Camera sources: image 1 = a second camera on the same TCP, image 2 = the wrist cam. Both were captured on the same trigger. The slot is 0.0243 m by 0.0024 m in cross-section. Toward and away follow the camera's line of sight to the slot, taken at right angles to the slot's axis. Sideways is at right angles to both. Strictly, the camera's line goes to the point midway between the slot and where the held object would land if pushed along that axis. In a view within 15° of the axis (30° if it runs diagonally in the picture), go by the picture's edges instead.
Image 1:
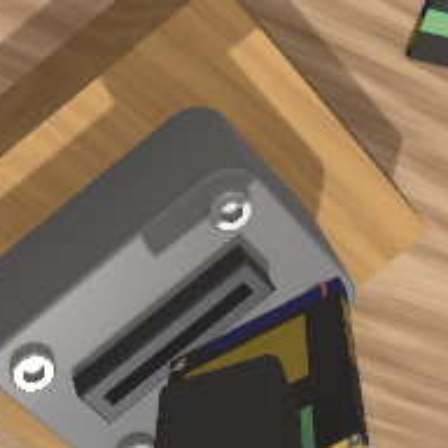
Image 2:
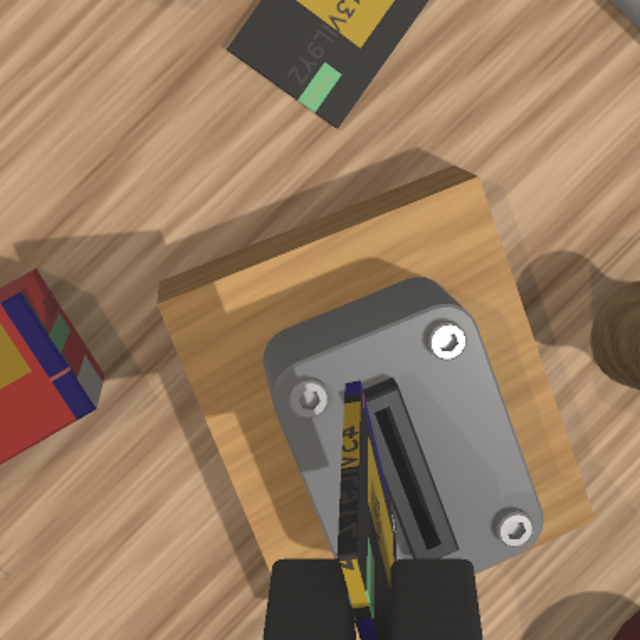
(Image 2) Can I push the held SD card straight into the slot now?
Not yet. Tilt the held SD card's rear end 15° to the right and 8° toward the viewer, pivoting on its leading end. Twist it 7° anticlockwise, as seen from its rear end. Shift the held SD card 3.2 mm to the right and 12.5 mm away from the viewer. Then slide it straight in.
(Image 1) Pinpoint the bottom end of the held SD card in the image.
(257, 324)
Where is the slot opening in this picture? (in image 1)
(178, 344)
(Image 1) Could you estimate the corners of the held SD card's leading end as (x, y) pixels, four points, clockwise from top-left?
(170, 360), (338, 274), (346, 287), (178, 373)
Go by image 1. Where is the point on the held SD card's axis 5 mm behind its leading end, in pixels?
(257, 346)
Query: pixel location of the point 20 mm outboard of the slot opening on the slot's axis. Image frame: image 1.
(216, 444)
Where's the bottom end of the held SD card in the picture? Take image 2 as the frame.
(371, 454)
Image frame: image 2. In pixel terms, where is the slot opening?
(408, 479)
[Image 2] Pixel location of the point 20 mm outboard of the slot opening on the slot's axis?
(442, 545)
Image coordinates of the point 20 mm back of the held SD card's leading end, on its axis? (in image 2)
(370, 560)
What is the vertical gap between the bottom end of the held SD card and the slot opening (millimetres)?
12.4
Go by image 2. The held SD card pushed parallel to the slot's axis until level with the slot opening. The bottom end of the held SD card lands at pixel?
(355, 420)
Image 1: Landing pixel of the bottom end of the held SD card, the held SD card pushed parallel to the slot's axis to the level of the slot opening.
(230, 268)
